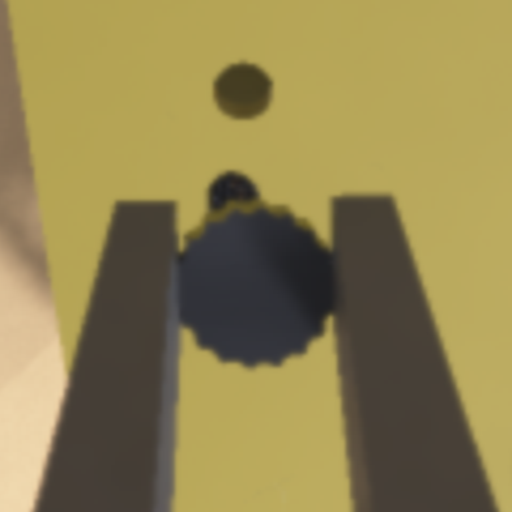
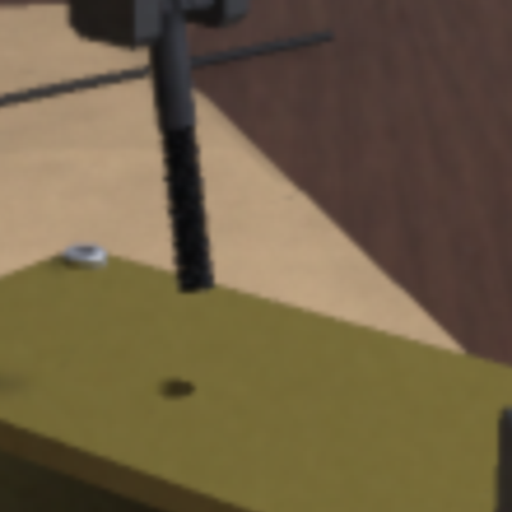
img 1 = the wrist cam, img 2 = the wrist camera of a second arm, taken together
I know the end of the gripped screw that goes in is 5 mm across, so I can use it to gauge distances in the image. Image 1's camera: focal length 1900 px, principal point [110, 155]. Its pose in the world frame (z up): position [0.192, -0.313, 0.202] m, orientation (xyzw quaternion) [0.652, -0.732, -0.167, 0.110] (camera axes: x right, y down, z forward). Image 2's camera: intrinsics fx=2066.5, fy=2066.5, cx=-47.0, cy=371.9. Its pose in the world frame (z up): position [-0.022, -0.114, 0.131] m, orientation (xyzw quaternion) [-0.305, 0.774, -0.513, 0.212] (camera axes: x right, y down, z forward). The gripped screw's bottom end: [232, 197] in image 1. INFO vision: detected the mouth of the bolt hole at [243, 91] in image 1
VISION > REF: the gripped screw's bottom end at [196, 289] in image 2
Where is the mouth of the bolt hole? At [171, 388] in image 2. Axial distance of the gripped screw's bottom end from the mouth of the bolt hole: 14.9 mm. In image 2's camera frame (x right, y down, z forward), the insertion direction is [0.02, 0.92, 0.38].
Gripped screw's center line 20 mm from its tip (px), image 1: [243, 240]
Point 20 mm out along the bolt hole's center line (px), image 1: [244, 172]
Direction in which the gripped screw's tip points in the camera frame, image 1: [0.02, -0.16, 0.99]
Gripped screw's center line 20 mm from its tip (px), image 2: [177, 126]
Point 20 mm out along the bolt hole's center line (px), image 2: [176, 239]
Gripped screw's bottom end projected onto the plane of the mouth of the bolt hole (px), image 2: [192, 401]
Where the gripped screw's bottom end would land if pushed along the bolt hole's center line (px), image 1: [232, 135]
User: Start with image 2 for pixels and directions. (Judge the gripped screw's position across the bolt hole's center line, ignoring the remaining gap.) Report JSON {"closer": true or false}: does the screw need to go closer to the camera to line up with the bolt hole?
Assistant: {"closer": false}
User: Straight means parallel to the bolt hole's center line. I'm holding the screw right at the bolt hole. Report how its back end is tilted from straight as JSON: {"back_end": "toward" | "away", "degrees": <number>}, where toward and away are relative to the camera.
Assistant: {"back_end": "away", "degrees": 11}
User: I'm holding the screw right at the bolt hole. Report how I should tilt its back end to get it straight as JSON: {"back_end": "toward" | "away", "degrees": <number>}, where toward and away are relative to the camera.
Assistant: {"back_end": "toward", "degrees": 11}
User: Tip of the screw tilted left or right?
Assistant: Right
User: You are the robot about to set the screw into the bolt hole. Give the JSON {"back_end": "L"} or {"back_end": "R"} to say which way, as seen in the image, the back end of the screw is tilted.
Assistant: {"back_end": "L"}
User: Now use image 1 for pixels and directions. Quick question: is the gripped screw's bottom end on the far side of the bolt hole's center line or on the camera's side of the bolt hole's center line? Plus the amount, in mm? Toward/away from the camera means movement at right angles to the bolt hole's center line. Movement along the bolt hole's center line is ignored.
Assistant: 5 mm to the far side
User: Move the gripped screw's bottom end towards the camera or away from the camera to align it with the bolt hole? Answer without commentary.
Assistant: Towards
